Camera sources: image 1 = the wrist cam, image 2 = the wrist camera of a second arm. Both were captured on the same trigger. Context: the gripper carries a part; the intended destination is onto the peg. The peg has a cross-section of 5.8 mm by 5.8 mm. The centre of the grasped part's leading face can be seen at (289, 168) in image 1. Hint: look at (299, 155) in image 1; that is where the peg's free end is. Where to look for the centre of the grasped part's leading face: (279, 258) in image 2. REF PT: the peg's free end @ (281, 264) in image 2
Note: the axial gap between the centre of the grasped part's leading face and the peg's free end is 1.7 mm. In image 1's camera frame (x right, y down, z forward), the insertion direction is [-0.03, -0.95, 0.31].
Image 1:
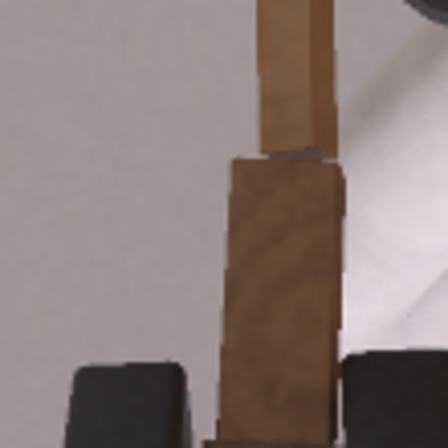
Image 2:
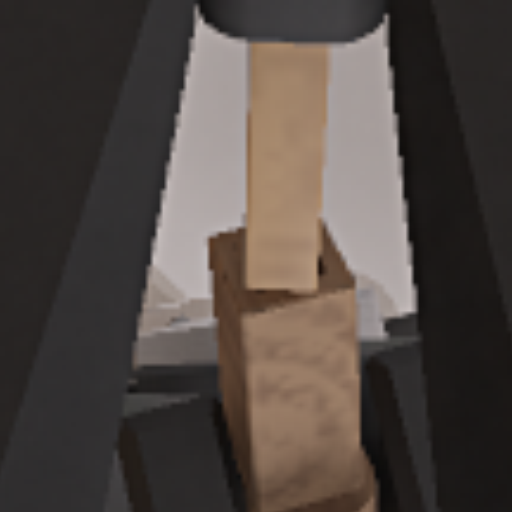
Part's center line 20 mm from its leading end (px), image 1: (279, 389)
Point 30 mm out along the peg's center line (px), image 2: (271, 508)
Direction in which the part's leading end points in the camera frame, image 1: [0.04, -0.96, 0.29]
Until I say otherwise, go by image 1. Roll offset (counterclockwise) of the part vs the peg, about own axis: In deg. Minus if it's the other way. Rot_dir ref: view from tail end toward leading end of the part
-21
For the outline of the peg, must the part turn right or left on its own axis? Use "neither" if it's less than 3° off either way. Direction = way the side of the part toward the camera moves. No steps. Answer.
Left
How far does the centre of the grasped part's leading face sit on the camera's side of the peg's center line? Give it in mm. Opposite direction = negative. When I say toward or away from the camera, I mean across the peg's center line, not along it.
2.2
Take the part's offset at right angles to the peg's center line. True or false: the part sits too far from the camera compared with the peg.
False
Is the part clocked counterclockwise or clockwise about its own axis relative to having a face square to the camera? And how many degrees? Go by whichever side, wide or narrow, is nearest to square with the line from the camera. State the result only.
Counterclockwise, 6°
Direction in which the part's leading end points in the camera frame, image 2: [-0.10, -0.82, -0.57]
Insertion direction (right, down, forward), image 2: [-0.02, -0.82, -0.57]
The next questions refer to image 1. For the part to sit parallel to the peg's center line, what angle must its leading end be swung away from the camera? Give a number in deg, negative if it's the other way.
1
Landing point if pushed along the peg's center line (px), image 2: (280, 243)
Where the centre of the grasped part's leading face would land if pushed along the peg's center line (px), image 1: (289, 151)
